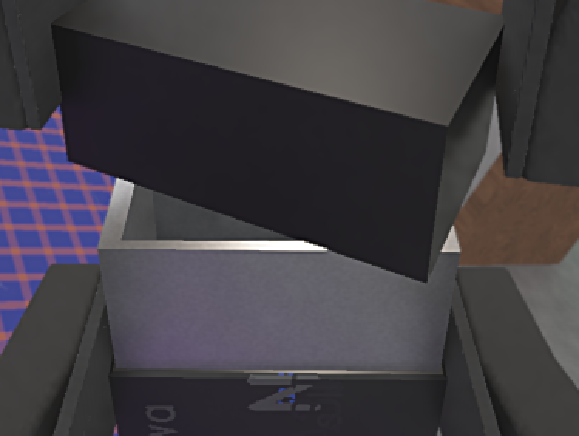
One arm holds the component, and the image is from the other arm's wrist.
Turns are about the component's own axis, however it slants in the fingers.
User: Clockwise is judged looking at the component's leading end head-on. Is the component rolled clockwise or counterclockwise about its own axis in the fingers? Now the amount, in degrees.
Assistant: counterclockwise, 16°
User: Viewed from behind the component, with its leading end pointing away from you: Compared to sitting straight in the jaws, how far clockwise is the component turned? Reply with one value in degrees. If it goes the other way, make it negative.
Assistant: 16
